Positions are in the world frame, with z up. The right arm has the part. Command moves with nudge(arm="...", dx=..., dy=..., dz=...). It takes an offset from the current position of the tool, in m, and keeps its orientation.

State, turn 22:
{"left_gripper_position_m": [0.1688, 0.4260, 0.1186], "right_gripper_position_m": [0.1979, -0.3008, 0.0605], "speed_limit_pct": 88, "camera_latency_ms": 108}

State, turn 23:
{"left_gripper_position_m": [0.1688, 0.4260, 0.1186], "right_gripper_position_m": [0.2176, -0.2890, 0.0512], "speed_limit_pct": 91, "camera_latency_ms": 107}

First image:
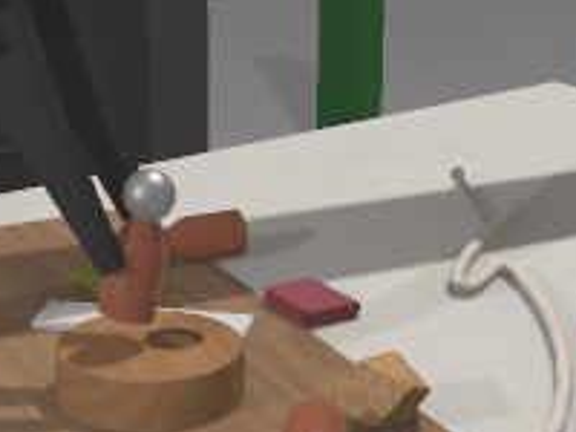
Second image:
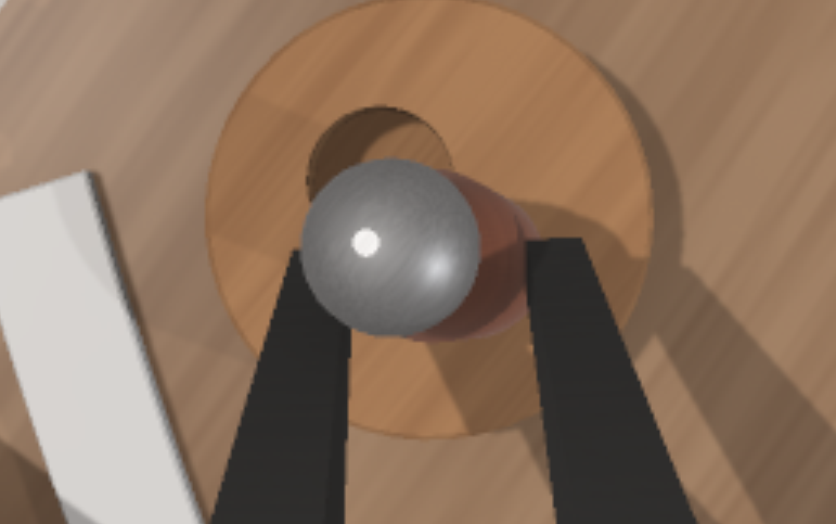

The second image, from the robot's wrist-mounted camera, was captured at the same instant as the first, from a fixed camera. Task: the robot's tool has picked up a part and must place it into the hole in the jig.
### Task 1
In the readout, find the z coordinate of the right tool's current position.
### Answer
0.0512 m
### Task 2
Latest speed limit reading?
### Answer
91%
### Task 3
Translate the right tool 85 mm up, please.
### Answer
nudge(arm="right", dx=0.0000, dy=0.0000, dz=0.0850)
